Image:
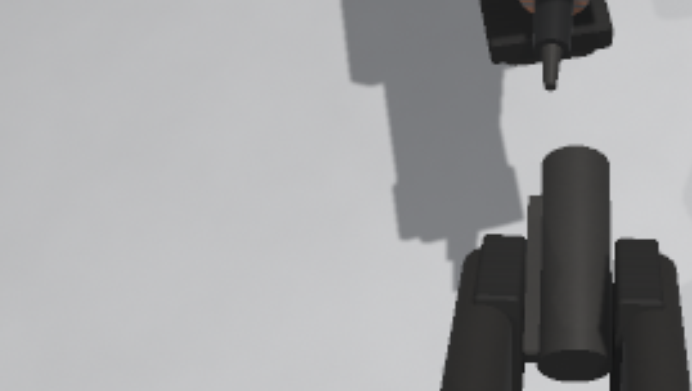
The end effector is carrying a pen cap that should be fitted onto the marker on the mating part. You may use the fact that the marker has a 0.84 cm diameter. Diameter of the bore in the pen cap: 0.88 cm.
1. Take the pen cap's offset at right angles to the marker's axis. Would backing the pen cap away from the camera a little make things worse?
No
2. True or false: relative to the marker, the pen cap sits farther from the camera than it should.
False
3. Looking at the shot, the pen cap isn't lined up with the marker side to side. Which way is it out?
Right
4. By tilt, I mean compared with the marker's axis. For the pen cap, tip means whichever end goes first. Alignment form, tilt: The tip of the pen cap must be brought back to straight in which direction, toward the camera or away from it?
The tip must be brought back 5° toward the camera.
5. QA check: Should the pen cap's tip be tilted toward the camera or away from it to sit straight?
The tip should be tilted 5° toward the camera.
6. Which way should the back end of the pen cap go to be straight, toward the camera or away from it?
Away from the camera, by 5°.
